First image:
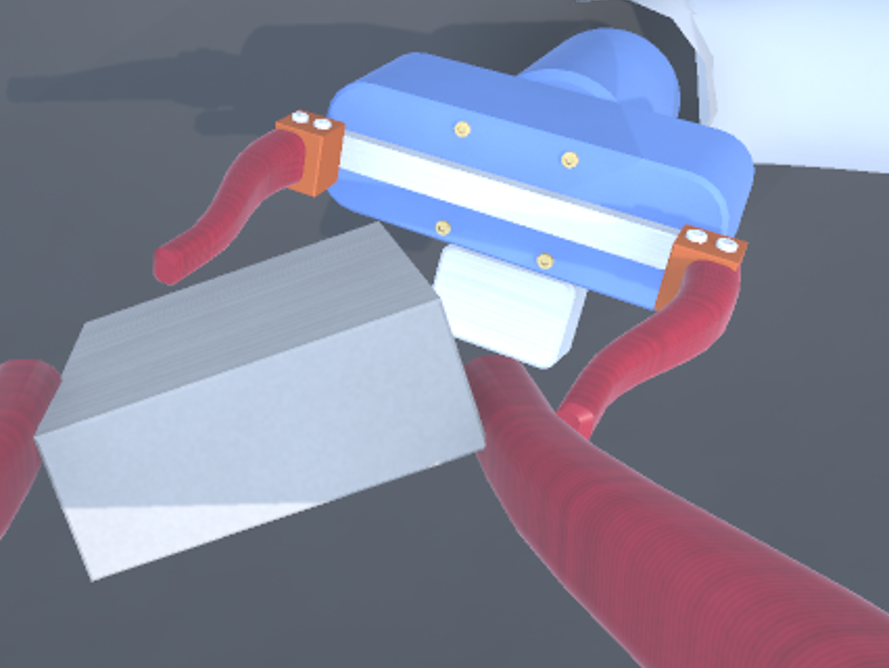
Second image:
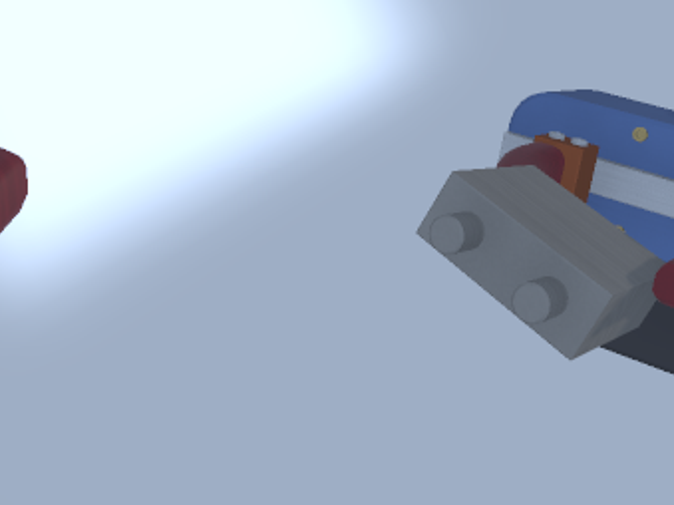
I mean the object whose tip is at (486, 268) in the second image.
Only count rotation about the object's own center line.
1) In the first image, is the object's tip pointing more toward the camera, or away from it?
away

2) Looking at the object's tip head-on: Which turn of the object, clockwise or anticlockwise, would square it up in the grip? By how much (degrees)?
19° anticlockwise

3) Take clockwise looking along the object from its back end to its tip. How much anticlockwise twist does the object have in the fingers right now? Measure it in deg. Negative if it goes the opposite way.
+19

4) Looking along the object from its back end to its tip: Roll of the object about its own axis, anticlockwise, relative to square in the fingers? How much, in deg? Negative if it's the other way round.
+19

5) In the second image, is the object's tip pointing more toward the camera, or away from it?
toward

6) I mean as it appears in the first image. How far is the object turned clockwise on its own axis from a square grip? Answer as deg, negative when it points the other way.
-19
